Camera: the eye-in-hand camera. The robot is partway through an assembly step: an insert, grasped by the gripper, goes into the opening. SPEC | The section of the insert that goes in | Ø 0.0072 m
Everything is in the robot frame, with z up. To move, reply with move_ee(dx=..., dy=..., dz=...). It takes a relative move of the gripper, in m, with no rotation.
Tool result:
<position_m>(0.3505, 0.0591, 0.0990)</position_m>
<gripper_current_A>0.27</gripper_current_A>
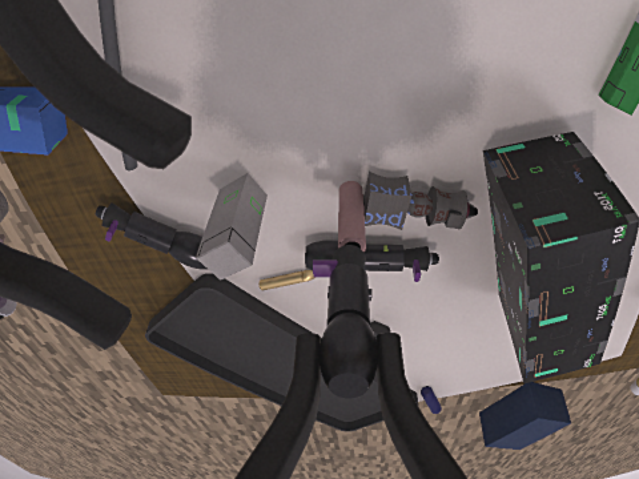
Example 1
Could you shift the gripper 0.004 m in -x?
move_ee(dx=-0.0040, dy=0.0000, dz=0.0000)
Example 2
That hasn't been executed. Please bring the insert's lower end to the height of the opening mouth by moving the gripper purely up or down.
move_ee(dx=0.0000, dy=0.0000, dz=-0.0018)
